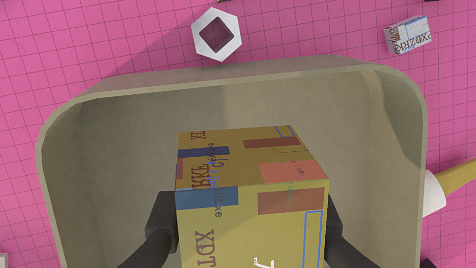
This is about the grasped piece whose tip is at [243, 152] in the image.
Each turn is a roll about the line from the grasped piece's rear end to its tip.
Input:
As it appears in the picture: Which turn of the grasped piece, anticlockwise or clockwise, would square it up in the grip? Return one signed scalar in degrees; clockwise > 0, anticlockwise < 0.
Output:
7
